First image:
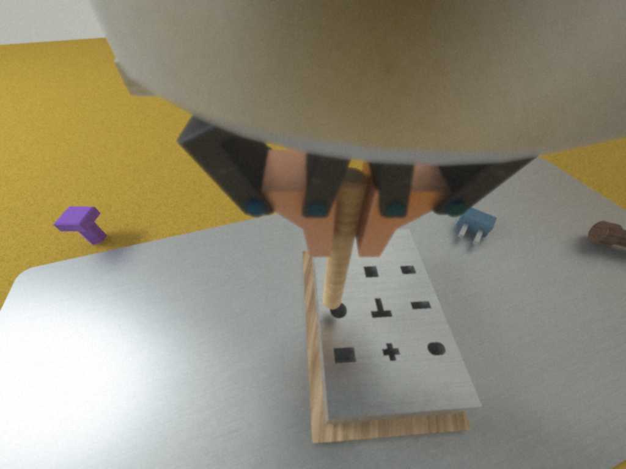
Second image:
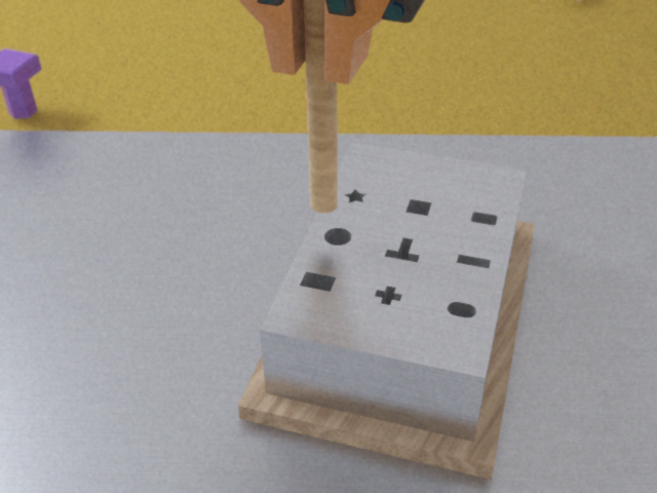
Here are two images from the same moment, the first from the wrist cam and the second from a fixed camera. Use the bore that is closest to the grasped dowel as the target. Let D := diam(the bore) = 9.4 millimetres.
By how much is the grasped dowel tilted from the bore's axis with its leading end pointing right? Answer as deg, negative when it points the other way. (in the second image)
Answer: 0

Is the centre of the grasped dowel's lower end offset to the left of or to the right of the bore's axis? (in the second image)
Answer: left

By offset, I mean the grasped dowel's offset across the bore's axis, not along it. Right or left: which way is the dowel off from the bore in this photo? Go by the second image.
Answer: It's off to the left.

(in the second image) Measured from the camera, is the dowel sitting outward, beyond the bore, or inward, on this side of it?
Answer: Outward

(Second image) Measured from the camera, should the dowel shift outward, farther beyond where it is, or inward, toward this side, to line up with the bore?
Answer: Inward
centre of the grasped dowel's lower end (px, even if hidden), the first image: [331, 301]
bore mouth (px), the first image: [338, 310]
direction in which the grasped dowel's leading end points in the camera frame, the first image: [-0.01, 0.64, 0.76]
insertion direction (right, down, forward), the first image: [-0.01, 0.64, 0.76]
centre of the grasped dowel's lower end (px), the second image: [324, 206]
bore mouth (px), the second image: [337, 236]
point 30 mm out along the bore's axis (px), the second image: [337, 163]
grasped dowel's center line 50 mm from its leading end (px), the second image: [321, 70]
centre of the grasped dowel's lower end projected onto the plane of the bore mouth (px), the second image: [324, 235]
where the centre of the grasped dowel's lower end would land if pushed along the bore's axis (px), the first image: [330, 311]

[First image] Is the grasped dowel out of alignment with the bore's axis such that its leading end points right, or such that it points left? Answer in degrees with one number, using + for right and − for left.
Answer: 0
